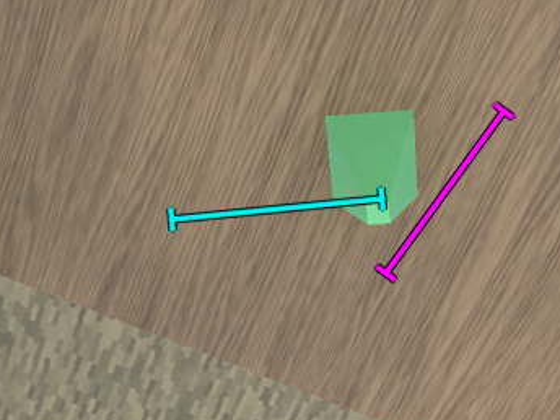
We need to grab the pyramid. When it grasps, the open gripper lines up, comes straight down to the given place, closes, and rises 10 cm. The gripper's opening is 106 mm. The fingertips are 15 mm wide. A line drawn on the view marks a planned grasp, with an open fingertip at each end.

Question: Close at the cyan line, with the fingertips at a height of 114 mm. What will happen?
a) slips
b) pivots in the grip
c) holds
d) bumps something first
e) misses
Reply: d
